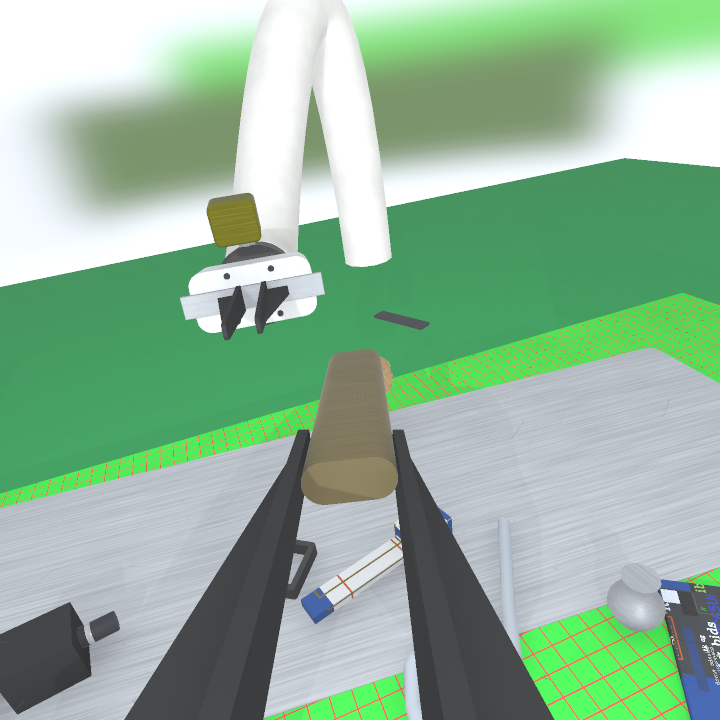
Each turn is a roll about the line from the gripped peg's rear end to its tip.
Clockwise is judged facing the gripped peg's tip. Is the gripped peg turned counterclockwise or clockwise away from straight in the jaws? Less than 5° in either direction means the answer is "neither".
clockwise
